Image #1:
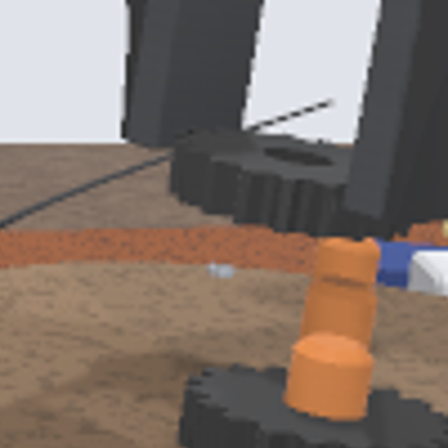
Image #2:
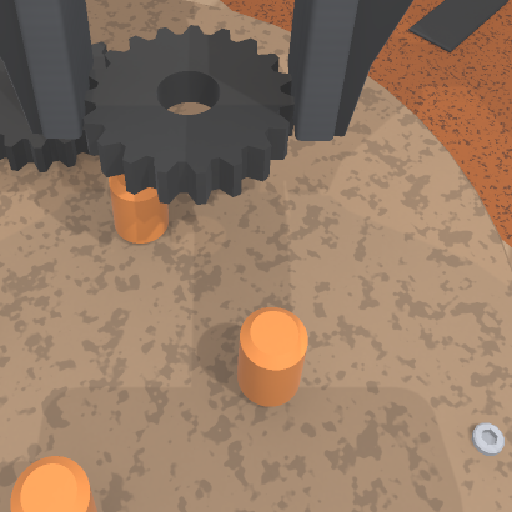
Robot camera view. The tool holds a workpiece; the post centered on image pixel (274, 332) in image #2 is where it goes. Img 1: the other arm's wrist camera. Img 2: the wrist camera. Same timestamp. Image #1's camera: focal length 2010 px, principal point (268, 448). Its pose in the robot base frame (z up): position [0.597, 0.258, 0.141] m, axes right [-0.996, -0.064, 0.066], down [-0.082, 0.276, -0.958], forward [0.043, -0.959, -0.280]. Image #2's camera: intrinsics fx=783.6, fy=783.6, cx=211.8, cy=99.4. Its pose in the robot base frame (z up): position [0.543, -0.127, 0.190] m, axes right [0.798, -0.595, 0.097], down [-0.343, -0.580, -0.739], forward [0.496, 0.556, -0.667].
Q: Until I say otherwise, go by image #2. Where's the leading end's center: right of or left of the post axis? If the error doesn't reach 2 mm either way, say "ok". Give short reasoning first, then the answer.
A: Leading end at (189, 123), post at (274, 332)
Gap along the axis ≈ 9.3 mm
Pushed straight on, it lands at (189, 156)
Its miss has a component of 91.8 px left
Scale that way ≈ 5.67 px/mm
Offset = 91.8 / 5.67 = 16.2 mm
So: left

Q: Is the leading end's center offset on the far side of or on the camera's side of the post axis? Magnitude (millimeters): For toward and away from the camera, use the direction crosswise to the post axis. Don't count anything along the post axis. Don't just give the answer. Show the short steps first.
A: Image #2: leading end at (189, 123), post at (274, 332)
Image #1: leading end at (289, 208), post at (351, 236)
Let g be the gap along the axis, d the offset away from image #2's camera, and s the offset to the right in image #2
s ≈ -16.2 mm
In image #2 it looks 34.0 mm out along the axis: 0.47 g + 0.87 d + 0.12 s = 34.0
In image #1 it looks 2.5 mm out along the axis: 0.98 g - 0.14 d + 0.11 s = 2.5
Solving: g = 9.5 mm, d = 36.2 mm
So: far side, 36.2 mm

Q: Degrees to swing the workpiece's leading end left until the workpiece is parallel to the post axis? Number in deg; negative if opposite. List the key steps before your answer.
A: Leading end at (189, 123)
10 mm back along its center line: (188, 83)
If it were straight, that would be at (188, 85)
The difference has a component of 1.0 px left
At about 5.69 px/mm, that's 1.0 / 5.69 = 0.2 mm
Its back end leans asin(0.2 / 10) = 1° that way, so its leading end points right
So: 1

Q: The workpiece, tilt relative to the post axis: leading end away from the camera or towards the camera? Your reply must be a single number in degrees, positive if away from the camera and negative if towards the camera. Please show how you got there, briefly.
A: If it were straight, the workpiece would be seen about 43° from end-on
It's seen about 44° from end-on
Its back end leans 44 - 43 = 1° away from the camera, so its leading end points towards the camera
So: -1

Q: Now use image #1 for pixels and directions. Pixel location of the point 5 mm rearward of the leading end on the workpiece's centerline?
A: (295, 176)

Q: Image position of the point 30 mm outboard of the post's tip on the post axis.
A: (384, 62)

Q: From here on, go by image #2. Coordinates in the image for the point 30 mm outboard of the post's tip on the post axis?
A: (289, 223)

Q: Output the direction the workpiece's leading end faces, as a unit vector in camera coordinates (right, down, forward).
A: [0.00, 0.72, 0.69]

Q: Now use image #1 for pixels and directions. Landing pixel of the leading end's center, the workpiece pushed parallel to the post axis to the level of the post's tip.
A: (279, 266)
